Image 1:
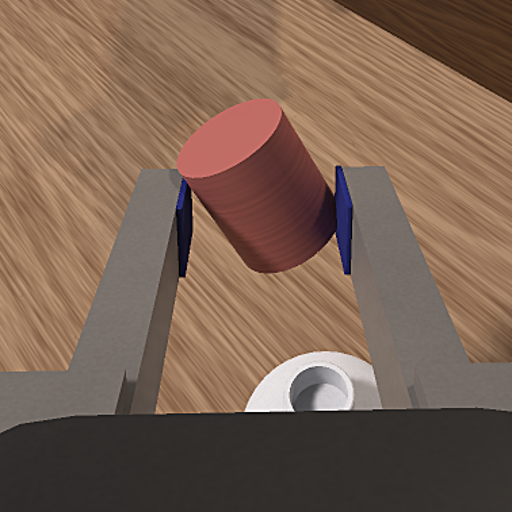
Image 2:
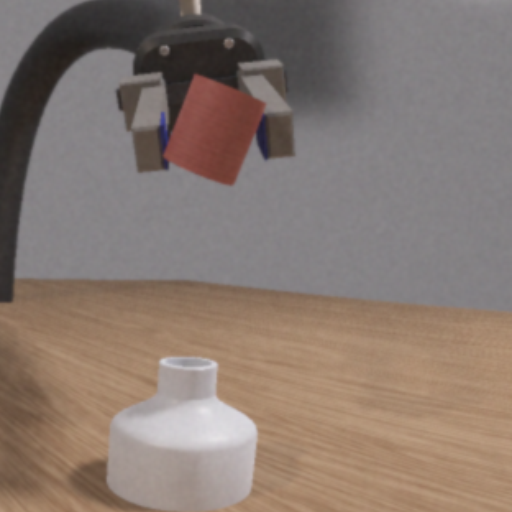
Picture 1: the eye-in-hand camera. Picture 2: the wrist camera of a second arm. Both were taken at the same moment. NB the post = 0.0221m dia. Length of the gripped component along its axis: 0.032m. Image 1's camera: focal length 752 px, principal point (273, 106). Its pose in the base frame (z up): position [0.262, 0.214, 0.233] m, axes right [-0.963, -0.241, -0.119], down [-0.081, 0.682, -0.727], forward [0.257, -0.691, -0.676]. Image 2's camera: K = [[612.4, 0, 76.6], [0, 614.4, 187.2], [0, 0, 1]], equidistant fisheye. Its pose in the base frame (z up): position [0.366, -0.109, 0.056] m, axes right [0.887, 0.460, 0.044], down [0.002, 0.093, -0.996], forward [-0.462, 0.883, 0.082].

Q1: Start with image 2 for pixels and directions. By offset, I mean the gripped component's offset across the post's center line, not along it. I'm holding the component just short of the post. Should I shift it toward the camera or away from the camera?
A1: I should shift it away from the camera.

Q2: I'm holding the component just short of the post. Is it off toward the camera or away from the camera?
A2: It's off toward the camera.

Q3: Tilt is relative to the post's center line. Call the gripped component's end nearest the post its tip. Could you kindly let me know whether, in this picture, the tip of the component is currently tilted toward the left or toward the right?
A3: The tip is tilted toward the left.

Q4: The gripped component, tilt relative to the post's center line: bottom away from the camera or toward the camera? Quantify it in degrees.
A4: away, 13.5 degrees

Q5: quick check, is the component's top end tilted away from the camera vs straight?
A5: no

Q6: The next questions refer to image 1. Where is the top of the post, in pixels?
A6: (318, 393)

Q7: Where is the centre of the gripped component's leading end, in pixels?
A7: (291, 231)

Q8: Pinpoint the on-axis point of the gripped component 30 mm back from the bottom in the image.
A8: (232, 142)

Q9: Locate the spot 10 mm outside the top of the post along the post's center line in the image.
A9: (315, 377)

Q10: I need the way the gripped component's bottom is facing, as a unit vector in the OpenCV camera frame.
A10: [0.47, 0.77, 0.44]

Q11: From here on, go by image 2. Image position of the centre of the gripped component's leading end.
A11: (198, 170)

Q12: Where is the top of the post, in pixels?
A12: (188, 362)

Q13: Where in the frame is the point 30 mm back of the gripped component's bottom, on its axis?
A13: (229, 93)

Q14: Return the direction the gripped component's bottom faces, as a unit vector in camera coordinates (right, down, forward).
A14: [-0.35, 0.91, 0.21]

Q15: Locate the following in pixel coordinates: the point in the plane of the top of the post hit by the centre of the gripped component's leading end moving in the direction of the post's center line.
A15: (189, 366)

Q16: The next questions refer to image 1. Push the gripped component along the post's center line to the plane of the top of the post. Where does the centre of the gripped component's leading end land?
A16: (314, 370)
